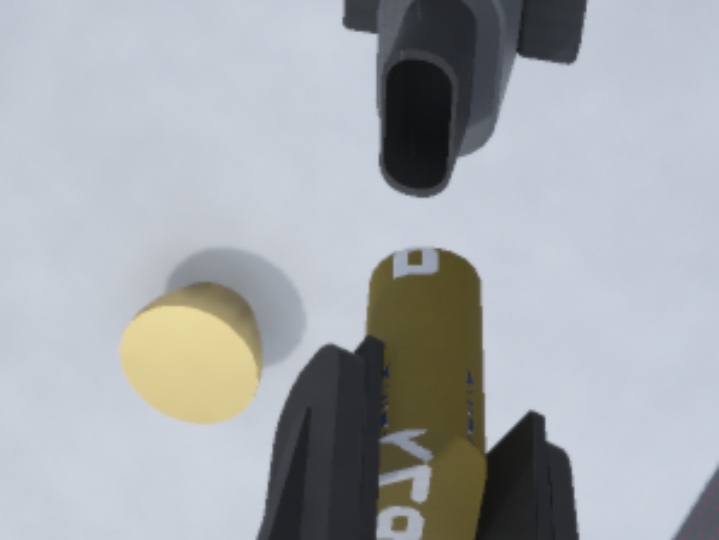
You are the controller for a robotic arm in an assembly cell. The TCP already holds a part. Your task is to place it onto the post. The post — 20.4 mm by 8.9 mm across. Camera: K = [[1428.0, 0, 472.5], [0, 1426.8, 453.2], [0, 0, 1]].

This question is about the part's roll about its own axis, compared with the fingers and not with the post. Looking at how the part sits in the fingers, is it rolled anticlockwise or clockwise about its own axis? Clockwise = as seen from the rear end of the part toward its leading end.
Anticlockwise
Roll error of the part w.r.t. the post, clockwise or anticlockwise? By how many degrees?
Clockwise, 3°
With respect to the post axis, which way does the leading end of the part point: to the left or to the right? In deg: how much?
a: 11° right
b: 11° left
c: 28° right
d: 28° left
b
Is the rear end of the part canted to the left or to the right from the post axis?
Right
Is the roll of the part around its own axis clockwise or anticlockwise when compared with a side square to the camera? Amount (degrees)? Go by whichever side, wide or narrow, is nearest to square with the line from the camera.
Clockwise, 5°
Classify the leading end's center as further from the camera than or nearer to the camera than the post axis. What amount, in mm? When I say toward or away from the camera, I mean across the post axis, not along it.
Further, 9 mm
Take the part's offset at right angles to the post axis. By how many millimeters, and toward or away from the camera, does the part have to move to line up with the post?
9 mm toward the camera.
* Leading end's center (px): x=420, y=327
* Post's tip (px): x=417, y=126
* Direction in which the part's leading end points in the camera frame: [-0.01, -0.74, 0.68]
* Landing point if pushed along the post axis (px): x=457, y=206
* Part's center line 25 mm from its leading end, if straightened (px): x=371, y=489
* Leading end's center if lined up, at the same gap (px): x=374, y=245
